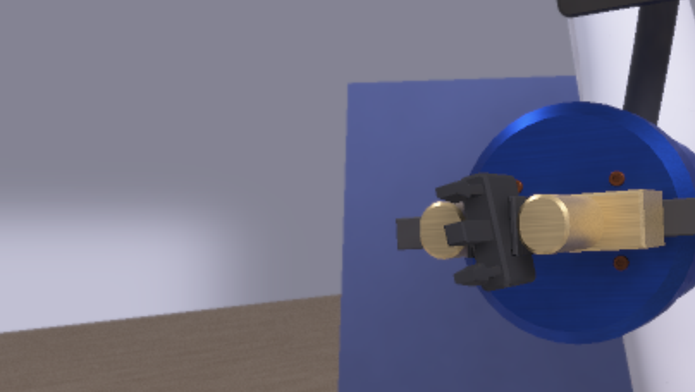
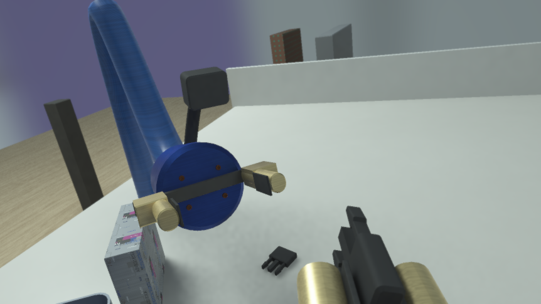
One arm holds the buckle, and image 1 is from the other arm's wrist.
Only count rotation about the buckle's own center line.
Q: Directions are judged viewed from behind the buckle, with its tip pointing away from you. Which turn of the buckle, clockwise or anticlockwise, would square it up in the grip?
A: anticlockwise

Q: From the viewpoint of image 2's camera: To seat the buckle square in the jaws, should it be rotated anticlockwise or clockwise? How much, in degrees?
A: 9.6° anticlockwise

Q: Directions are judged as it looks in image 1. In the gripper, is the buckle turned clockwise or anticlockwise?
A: anticlockwise

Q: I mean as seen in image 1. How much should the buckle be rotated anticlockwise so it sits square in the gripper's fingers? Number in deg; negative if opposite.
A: -9.6
